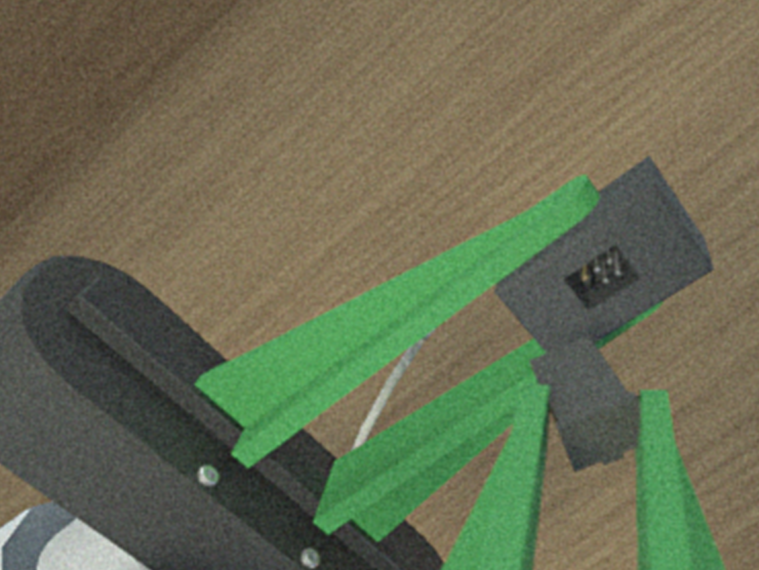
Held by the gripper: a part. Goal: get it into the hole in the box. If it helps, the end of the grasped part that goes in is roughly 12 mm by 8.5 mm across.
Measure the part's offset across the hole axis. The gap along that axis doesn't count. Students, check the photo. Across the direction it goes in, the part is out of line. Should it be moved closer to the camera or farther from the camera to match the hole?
Closer
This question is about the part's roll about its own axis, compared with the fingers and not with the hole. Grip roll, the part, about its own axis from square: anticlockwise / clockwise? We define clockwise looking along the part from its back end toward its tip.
Anticlockwise
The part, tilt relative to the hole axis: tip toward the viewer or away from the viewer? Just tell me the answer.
Away
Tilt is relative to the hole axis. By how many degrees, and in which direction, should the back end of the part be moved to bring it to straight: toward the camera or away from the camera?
7.0°, away from the camera
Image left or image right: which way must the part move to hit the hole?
Image right
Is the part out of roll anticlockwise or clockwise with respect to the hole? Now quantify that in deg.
18.7° clockwise
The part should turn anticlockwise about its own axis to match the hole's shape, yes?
Yes
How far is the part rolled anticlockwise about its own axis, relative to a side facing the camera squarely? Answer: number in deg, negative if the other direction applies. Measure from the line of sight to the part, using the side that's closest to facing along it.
-9.5
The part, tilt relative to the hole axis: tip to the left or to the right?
Left
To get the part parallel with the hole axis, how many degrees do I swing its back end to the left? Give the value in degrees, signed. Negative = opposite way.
14.7
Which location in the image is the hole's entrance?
(601, 278)
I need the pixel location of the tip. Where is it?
(565, 366)
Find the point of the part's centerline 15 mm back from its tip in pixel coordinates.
(585, 402)
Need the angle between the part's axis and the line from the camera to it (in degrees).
28.2
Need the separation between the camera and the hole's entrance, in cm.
16.3 cm
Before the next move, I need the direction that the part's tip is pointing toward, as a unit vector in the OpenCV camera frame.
[-0.16, -0.49, 0.86]
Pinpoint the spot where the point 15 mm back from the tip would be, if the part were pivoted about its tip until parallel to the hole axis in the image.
(563, 412)
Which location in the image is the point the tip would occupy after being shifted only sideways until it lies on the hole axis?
(604, 326)
